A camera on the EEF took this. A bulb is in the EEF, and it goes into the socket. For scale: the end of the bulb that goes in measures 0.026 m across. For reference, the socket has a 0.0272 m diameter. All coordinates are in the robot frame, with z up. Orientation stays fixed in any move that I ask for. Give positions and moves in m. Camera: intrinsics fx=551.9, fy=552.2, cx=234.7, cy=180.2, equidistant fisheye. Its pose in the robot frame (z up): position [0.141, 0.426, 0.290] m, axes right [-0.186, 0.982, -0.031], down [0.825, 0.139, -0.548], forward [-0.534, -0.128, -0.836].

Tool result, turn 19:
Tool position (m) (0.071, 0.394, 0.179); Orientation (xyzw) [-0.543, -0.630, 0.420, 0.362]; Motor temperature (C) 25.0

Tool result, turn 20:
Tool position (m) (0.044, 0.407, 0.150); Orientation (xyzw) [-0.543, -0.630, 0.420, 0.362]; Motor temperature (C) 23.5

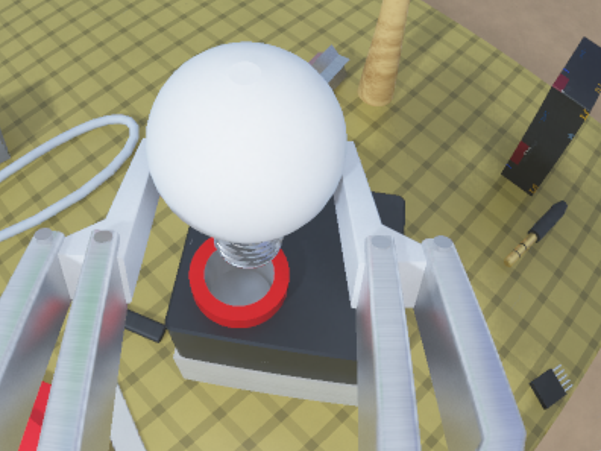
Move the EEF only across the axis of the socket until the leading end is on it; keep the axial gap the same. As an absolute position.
(0.053, 0.405, 0.150)

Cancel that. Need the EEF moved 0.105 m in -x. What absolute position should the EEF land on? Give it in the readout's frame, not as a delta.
(-0.061, 0.407, 0.150)

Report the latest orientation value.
[-0.543, -0.630, 0.420, 0.362]
